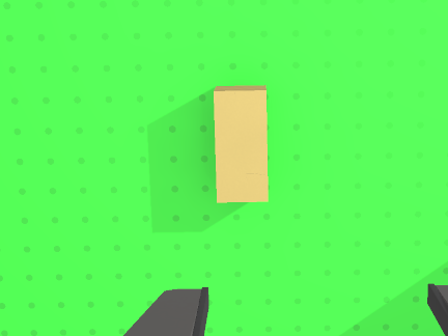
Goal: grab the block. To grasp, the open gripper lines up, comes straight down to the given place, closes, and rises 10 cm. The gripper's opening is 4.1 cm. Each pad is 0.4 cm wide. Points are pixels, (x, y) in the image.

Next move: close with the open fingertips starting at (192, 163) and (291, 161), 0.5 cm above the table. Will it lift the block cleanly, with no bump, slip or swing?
Yes.
